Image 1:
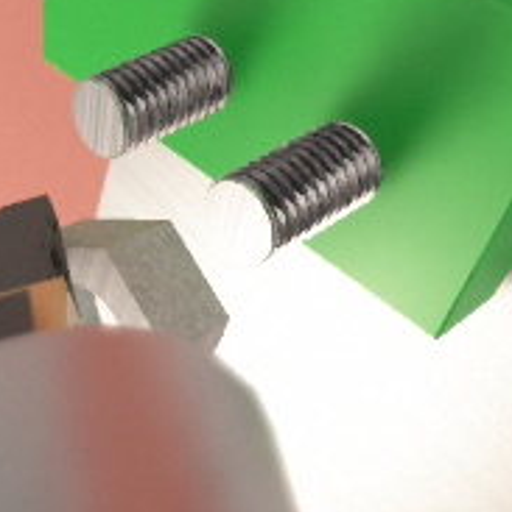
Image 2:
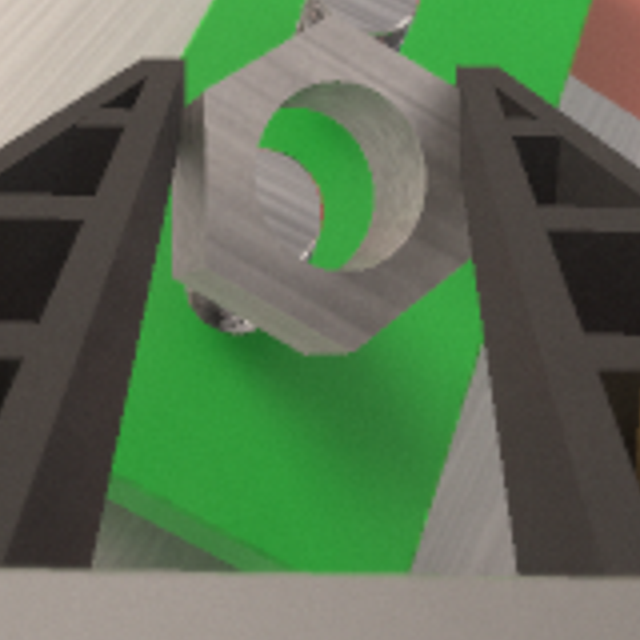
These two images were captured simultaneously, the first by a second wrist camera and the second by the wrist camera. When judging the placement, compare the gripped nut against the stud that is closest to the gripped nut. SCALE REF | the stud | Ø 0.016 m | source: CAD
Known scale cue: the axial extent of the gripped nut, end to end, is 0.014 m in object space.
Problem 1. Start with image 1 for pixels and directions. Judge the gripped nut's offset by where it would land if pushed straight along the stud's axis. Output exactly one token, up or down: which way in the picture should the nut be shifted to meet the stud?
up
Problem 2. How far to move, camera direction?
6.5 mm away from the camera.
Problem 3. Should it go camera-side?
No.
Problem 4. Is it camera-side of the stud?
Yes.
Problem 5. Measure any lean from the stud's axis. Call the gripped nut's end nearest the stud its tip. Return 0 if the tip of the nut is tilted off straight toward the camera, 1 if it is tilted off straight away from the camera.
1
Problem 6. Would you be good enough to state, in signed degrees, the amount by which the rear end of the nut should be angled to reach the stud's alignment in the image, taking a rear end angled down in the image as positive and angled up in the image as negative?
+2°
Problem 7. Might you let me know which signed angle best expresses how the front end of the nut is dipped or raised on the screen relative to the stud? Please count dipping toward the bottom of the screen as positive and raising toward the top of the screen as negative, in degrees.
+2°
